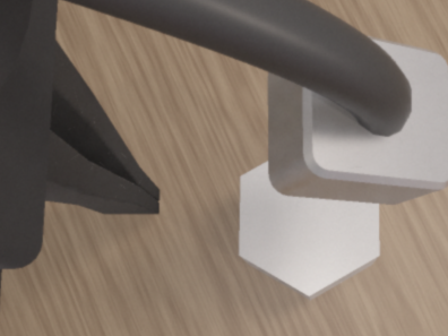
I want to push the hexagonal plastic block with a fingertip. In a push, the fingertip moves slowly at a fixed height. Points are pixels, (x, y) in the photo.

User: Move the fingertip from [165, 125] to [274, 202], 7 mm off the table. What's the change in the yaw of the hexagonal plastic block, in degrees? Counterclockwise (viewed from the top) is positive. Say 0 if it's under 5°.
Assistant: 0
